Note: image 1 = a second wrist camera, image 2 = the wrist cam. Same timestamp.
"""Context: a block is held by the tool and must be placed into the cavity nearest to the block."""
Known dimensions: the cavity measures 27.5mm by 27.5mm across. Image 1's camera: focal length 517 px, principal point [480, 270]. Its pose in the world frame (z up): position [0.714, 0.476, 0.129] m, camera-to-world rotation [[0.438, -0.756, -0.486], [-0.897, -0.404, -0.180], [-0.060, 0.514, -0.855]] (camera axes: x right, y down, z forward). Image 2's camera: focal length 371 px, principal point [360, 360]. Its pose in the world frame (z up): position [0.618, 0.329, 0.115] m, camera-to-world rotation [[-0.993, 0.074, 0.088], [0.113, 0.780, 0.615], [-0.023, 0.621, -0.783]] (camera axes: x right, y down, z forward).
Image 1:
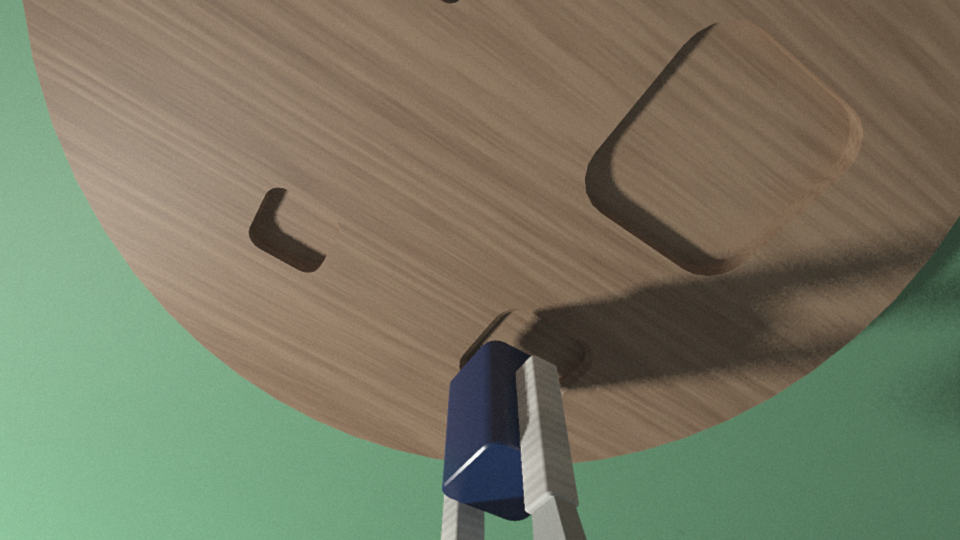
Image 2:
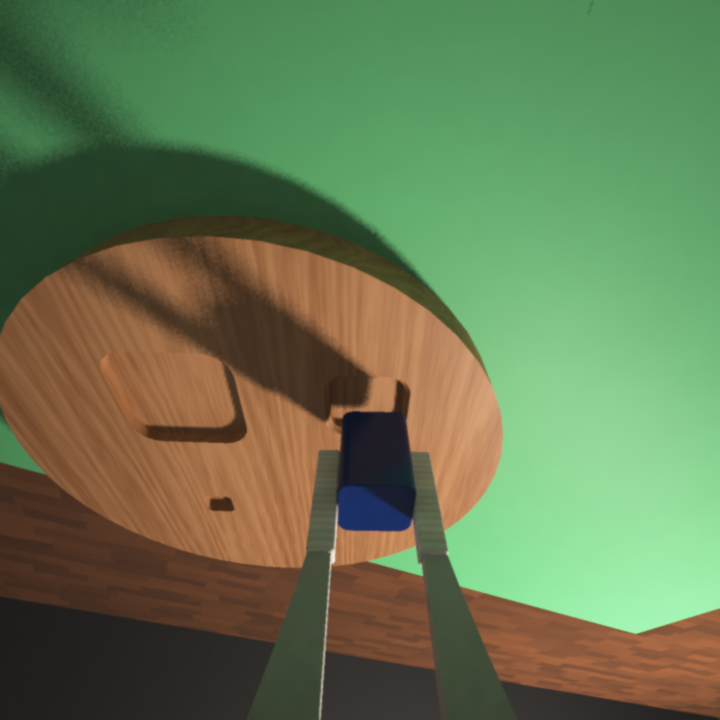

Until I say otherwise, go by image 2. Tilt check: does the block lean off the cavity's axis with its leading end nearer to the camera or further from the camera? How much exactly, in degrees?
4 deg further
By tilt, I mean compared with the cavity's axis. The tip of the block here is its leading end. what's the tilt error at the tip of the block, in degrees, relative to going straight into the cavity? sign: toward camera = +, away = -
-4°
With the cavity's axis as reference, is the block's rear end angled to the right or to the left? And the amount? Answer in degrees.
1 deg right
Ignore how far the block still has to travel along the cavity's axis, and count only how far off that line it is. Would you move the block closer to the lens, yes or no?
Yes
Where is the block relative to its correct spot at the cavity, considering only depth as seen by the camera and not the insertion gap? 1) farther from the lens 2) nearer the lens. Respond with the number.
1
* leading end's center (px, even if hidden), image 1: [502, 379]
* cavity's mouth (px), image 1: [525, 363]
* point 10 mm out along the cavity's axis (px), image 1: [525, 388]
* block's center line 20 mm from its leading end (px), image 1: [505, 442]
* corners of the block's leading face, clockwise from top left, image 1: [492, 336], [561, 371], [512, 417], [446, 387]
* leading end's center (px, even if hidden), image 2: [373, 434]
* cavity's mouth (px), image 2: [366, 408]
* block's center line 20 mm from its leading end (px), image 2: [374, 479]
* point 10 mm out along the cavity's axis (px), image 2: [366, 428]
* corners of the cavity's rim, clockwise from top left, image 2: [328, 379], [406, 381], [399, 433], [330, 431]
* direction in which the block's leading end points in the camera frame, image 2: [0.01, -0.56, 0.83]
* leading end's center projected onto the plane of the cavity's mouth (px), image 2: [373, 418]
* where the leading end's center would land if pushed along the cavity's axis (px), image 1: [503, 360]
